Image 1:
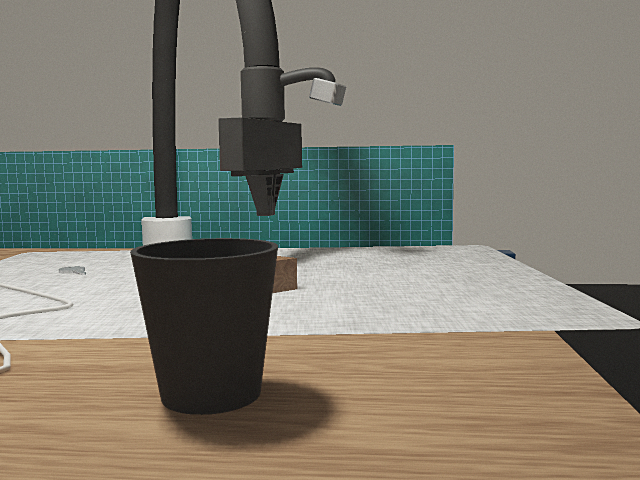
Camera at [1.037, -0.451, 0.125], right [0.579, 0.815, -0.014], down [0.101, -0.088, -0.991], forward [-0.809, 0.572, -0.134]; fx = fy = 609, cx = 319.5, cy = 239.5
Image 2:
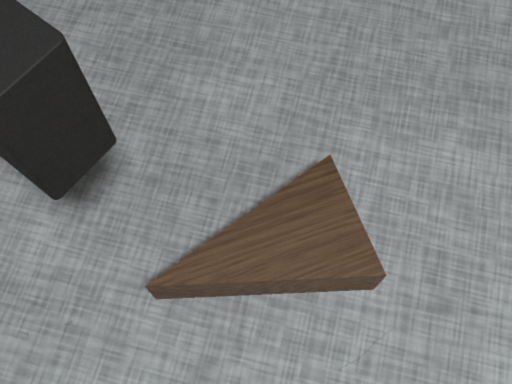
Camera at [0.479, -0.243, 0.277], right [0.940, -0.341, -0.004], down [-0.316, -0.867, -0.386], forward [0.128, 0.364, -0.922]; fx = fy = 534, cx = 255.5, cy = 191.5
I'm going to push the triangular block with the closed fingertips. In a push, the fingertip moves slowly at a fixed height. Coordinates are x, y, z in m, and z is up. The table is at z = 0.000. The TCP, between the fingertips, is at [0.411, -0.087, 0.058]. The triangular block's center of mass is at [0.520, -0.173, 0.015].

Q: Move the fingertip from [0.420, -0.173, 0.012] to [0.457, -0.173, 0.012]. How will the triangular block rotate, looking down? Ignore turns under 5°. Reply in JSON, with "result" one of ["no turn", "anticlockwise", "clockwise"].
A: {"result": "no turn"}
